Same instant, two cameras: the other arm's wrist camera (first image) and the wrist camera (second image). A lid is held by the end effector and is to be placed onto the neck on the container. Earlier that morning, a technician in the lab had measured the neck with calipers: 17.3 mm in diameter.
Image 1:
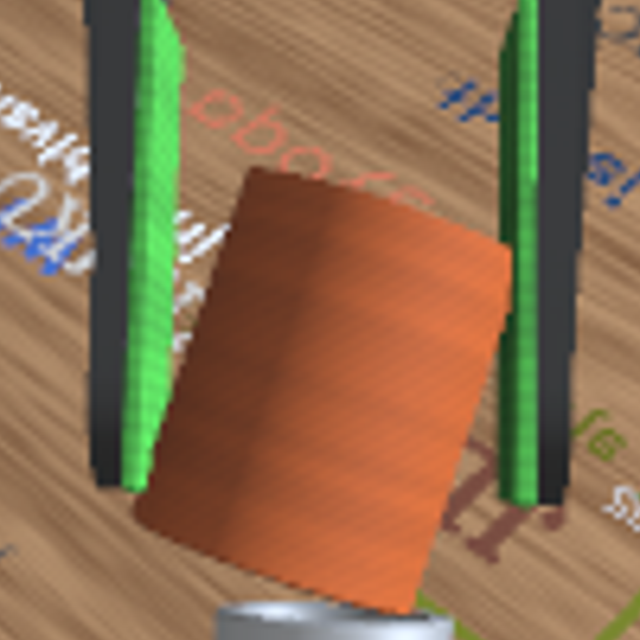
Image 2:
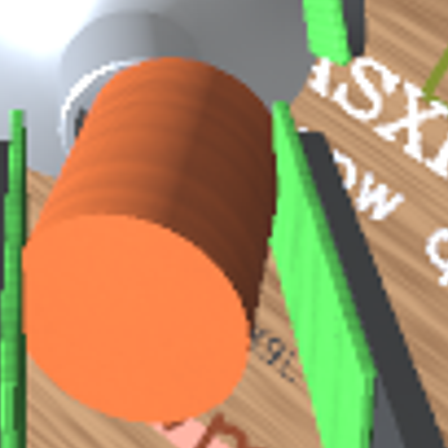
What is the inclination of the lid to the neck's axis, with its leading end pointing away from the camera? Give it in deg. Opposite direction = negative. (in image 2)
3
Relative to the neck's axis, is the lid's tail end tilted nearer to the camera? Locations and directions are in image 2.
yes
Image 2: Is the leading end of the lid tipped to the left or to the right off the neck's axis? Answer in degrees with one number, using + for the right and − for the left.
17
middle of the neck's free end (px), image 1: (333, 612)
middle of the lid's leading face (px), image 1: (268, 564)
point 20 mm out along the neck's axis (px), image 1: (339, 336)
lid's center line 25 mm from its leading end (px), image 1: (375, 241)
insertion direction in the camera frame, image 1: [-0.04, 0.99, -0.15]
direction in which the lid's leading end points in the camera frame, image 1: [-0.32, 0.94, -0.09]
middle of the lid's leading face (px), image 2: (184, 145)
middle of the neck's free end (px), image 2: (138, 129)
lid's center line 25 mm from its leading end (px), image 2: (131, 305)
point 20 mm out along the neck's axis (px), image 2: (153, 254)
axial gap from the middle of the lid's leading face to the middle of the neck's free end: 3.2 mm
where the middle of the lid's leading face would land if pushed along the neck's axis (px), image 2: (181, 128)
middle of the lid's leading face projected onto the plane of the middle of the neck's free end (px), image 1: (266, 609)
